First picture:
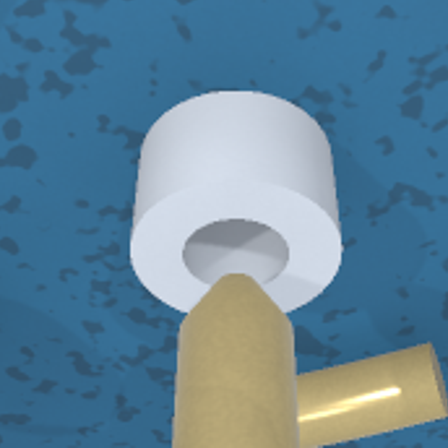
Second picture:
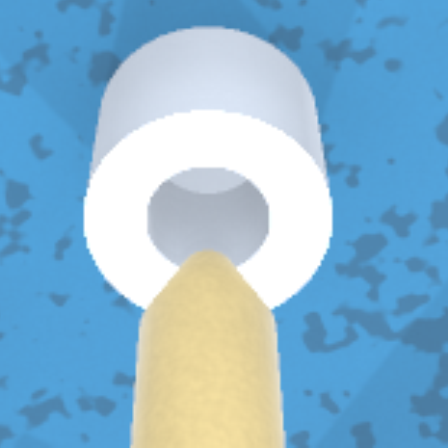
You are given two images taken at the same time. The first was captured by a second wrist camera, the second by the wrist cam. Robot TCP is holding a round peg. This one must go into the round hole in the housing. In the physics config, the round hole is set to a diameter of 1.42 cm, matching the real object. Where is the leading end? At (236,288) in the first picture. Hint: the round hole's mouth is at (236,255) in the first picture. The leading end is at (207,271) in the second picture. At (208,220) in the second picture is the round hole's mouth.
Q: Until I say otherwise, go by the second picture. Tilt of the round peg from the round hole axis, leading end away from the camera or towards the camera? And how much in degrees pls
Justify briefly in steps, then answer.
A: If it were straight, the round peg would be seen about 40° from end-on
It's seen about 43° from end-on
Its rear end leans 43 - 40 = 3° away from the camera, so its leading end points towards the camera
=> 3° towards

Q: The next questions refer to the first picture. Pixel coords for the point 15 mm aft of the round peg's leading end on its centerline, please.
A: (236,376)

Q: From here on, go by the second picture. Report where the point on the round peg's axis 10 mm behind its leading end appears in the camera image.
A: (207,347)

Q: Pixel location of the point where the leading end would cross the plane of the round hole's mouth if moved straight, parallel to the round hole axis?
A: (207,228)

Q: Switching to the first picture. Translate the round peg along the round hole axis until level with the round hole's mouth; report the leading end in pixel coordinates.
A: (236,250)
